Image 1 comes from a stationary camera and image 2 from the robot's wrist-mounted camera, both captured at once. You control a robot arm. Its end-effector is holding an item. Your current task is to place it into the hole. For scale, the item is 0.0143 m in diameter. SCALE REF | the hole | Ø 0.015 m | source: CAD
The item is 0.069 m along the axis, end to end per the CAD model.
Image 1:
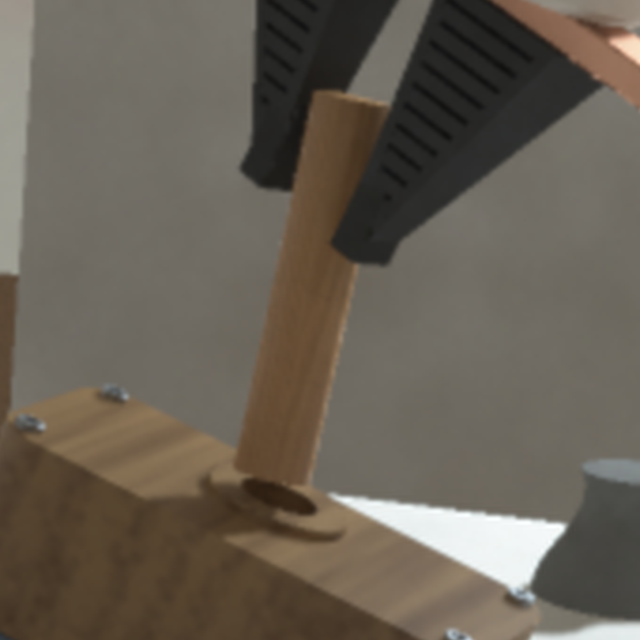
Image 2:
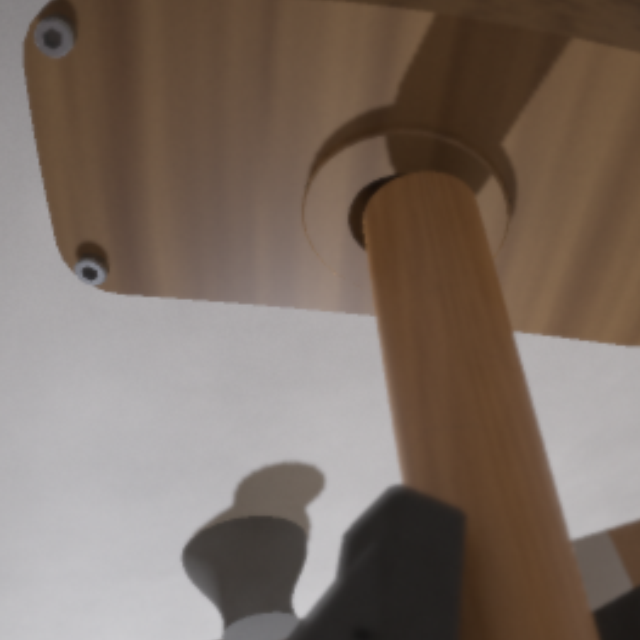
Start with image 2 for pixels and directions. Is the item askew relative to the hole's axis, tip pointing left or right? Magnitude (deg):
10.6° left
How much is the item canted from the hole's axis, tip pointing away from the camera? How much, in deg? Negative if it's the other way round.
-5.5
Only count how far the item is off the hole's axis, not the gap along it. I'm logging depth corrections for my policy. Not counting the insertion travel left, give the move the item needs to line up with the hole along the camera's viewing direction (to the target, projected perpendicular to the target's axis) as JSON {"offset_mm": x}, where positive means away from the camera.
{"offset_mm": 4.2}
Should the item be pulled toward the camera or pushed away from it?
pushed
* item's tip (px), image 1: (271, 475)
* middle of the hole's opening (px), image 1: (279, 496)
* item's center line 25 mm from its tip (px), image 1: (300, 340)
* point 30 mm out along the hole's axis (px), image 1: (338, 348)
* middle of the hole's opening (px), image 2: (405, 221)
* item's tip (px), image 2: (420, 216)
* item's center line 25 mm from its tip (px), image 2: (455, 380)
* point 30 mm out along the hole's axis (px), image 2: (390, 397)
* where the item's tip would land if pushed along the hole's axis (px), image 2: (422, 196)
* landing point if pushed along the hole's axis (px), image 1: (263, 496)
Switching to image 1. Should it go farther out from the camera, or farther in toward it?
Farther out from the camera, 3.8 mm.
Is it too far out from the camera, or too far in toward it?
Too far in toward the camera, 3.8 mm.
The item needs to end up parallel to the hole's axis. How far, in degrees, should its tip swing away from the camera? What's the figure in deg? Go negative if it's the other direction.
7.5
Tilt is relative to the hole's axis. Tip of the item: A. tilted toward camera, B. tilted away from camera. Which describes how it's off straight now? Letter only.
A
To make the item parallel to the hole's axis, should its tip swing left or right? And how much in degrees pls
9.2° left
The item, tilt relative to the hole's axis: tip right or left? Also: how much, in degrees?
9.2° right
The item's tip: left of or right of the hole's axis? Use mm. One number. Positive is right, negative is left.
-2.8
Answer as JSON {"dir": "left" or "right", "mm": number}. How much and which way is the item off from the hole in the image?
{"dir": "left", "mm": 2.8}
